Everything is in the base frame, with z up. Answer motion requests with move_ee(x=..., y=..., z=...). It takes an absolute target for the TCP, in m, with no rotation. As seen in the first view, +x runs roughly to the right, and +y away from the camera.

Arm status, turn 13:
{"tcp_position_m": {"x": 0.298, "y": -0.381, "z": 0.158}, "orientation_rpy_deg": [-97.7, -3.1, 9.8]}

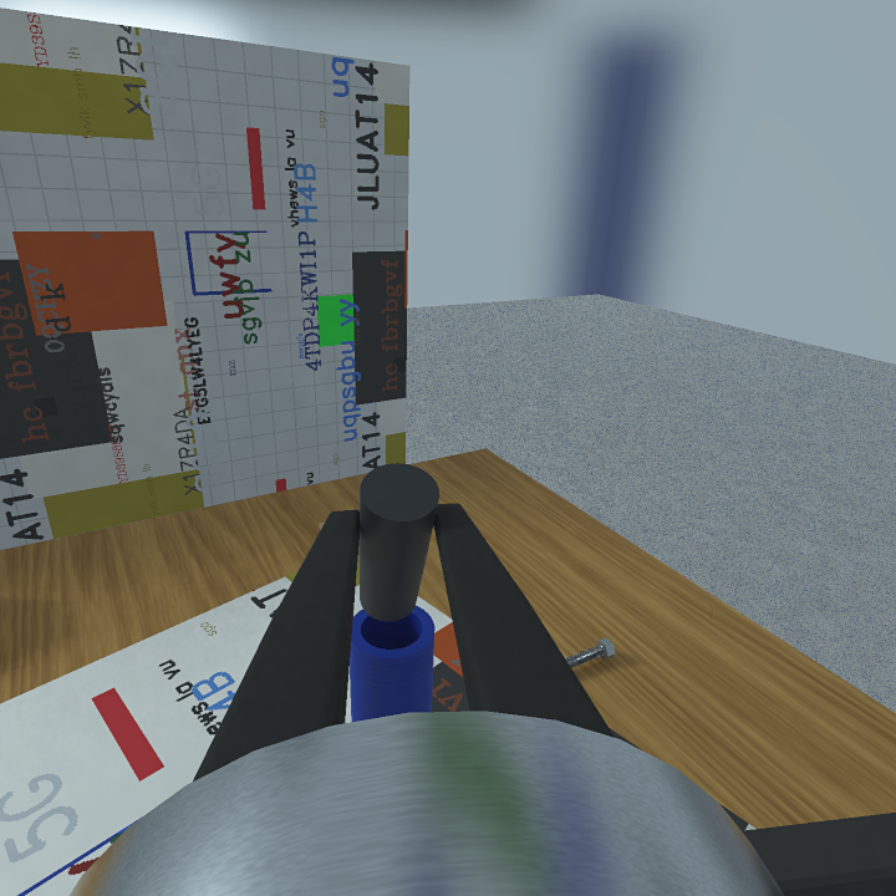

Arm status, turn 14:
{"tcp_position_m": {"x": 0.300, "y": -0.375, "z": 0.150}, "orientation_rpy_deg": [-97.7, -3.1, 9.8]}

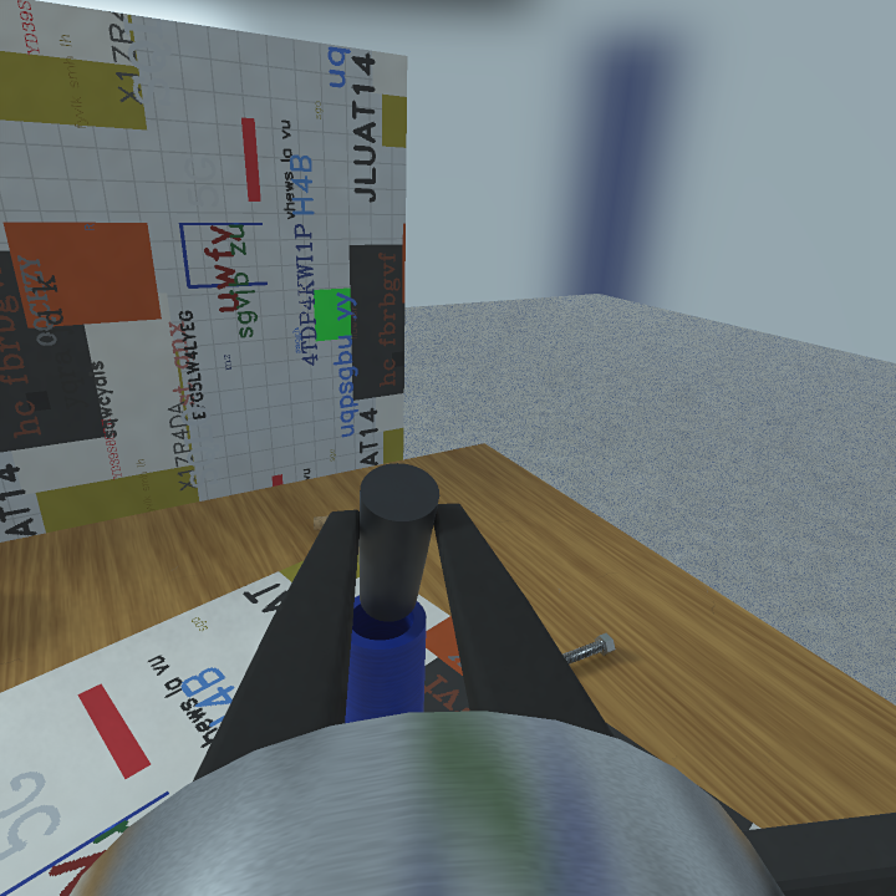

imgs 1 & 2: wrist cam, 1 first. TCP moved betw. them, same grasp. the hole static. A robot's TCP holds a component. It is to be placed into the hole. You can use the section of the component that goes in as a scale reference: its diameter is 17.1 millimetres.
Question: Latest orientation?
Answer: [-97.7, -3.1, 9.8]

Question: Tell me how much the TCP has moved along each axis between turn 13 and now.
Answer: {"x": 0.002, "y": 0.006, "z": -0.008}
